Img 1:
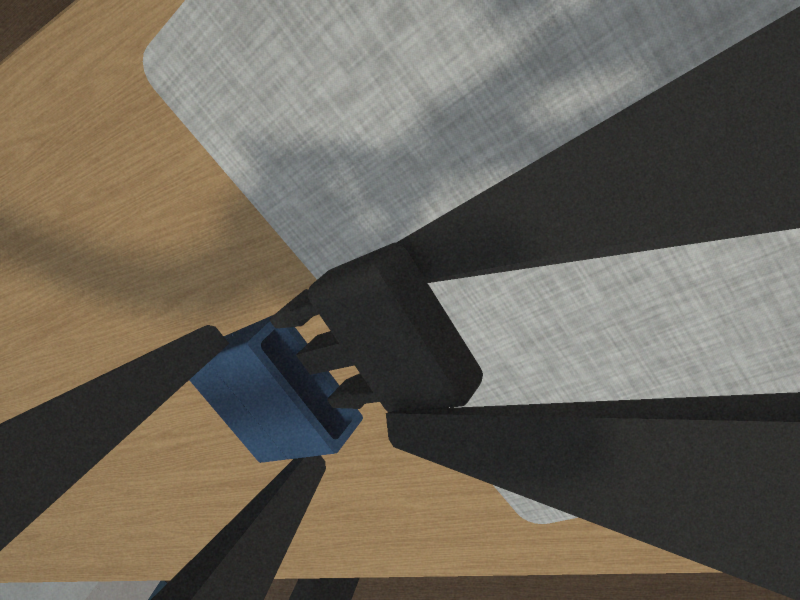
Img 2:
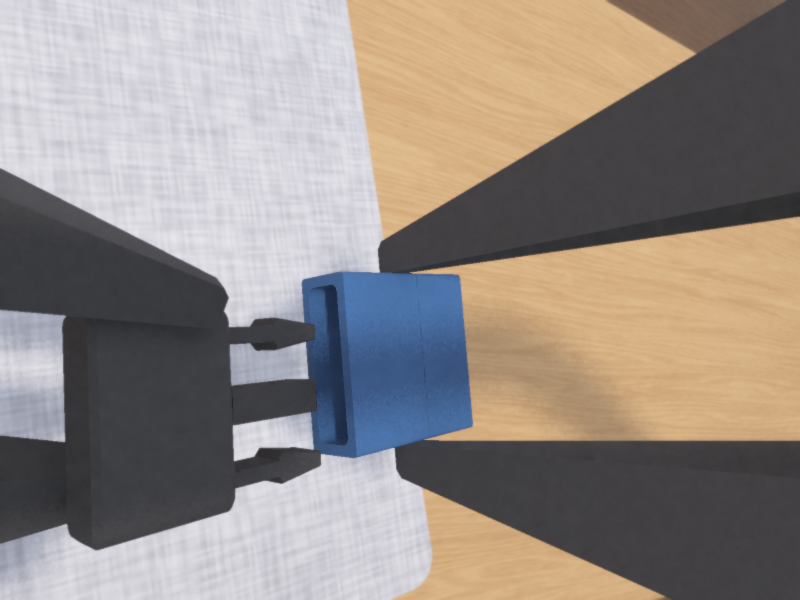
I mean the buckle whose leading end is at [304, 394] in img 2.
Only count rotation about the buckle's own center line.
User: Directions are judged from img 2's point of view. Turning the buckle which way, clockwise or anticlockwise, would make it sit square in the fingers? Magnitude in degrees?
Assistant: 31° clockwise

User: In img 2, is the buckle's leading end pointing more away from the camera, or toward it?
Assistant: Away
